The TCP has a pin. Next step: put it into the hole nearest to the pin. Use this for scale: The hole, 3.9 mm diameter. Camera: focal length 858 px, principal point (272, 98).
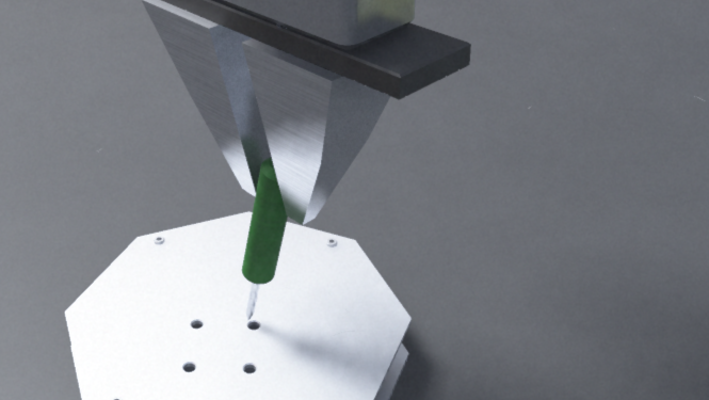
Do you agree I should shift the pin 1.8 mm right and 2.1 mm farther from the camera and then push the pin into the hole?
Not yet. That move goes the wrong way. Swing the pin's rear end 9° left and 9° farther from the camera, pivoting on its leading end. Shift the pin 1.8 mm right and 2.1 mm closer to the camera. Then push it straight in.
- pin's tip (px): (248, 320)
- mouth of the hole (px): (253, 325)
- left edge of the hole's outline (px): (248, 325)
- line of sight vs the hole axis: 47°
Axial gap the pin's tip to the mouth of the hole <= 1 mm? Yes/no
yes
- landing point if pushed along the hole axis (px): (248, 320)
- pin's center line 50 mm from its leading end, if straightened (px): (242, 195)
